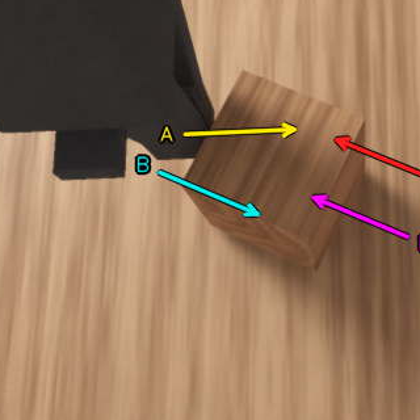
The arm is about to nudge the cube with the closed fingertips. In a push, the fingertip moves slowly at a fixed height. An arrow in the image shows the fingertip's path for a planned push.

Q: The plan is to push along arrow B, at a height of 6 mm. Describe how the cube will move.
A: It slides, and turns counterclockwise by about 30° (seen from above).
